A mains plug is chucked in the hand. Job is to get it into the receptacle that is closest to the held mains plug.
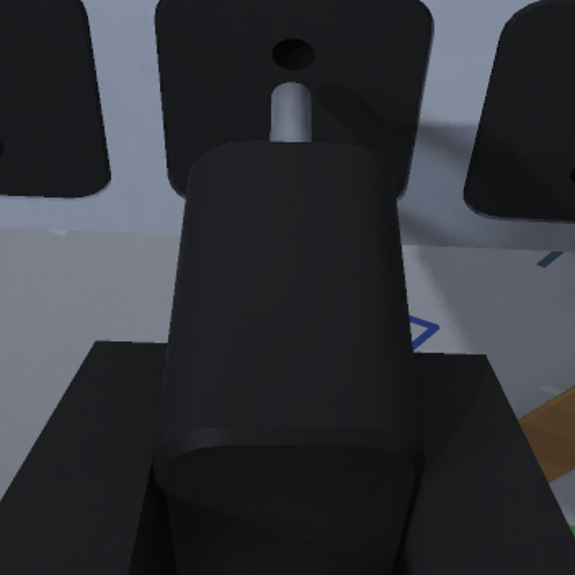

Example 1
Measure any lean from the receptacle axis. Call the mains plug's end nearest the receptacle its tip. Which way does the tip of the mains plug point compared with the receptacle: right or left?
Left
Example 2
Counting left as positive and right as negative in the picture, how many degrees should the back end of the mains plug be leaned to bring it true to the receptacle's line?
1.9°
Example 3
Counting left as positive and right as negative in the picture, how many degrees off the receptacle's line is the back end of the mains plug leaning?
-1.9°
